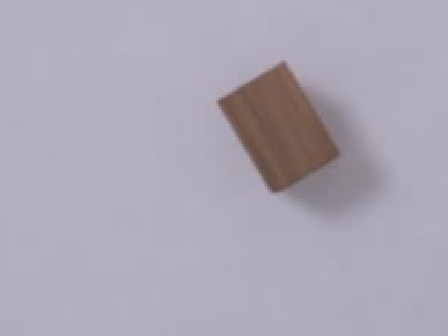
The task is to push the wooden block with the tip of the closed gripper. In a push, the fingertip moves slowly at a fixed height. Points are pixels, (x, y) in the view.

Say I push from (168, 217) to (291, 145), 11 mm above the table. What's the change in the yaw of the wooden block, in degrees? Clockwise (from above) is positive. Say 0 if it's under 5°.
-59
